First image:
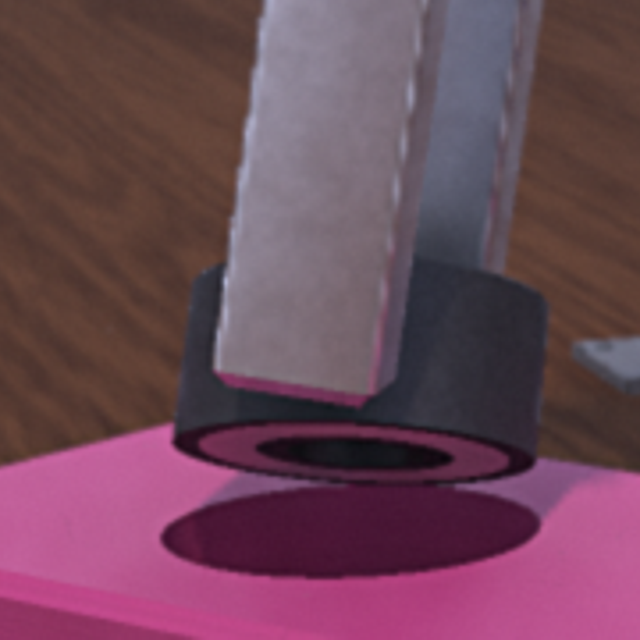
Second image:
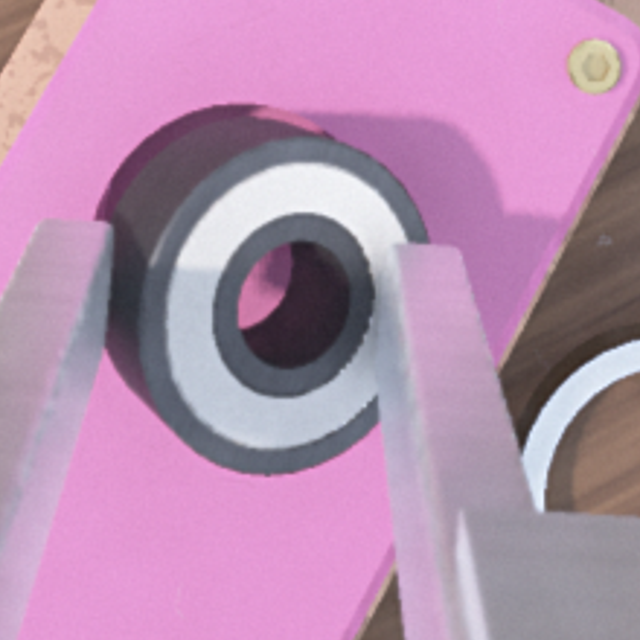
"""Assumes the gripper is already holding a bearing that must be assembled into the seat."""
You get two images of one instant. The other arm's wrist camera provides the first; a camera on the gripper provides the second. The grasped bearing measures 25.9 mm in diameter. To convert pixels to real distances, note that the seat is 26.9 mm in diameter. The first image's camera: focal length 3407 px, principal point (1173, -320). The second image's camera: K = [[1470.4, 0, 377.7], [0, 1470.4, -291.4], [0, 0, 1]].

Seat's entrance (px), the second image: (237, 255)
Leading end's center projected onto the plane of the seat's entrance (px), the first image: (353, 527)
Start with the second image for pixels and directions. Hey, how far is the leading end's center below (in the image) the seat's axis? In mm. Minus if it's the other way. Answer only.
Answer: 0
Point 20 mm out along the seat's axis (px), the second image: (230, 319)
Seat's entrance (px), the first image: (353, 528)
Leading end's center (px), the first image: (355, 454)
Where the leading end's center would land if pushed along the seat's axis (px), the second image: (241, 254)
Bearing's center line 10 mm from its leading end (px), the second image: (286, 298)
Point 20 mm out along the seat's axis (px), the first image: (359, 252)
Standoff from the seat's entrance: 5 mm
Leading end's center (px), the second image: (240, 269)
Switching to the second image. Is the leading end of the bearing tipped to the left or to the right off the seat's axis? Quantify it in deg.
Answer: 24° left
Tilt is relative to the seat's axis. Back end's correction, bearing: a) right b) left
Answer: b
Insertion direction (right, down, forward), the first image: [-0.02, 1.00, 0.01]
